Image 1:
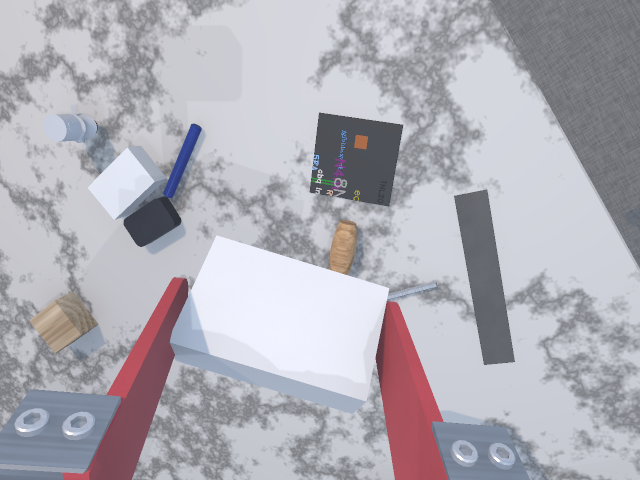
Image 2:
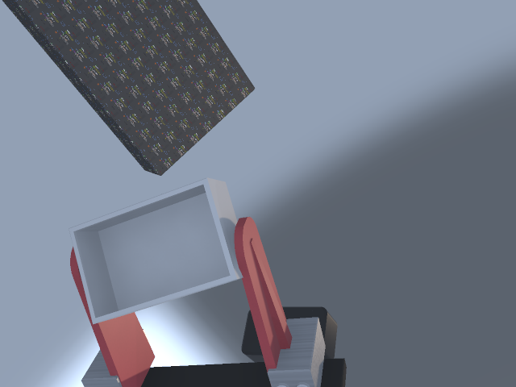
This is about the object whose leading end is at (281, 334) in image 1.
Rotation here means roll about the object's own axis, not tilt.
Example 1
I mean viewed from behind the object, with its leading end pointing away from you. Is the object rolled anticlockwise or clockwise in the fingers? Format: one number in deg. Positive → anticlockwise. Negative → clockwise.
-11.5
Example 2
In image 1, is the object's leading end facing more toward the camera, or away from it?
away
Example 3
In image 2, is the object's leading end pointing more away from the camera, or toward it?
toward
